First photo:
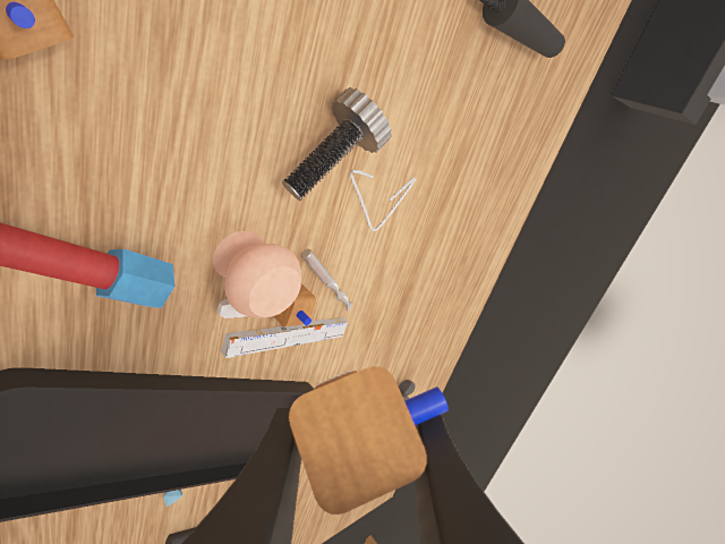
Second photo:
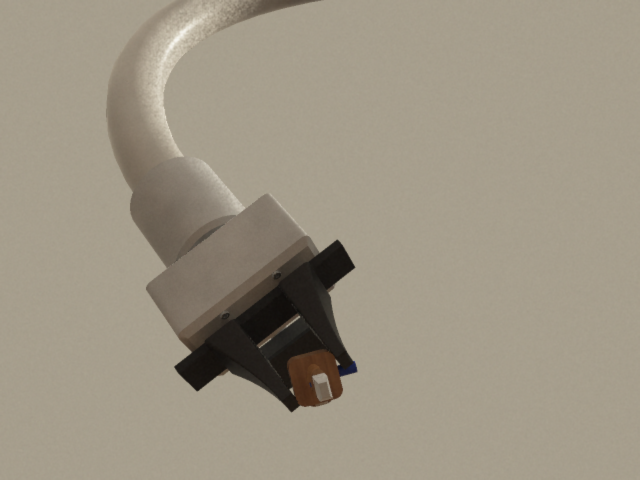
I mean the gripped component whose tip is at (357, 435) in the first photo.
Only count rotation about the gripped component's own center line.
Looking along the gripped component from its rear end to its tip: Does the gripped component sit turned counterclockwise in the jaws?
Yes

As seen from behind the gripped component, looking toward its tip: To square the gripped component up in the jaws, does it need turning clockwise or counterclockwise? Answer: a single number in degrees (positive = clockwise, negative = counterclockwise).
+23
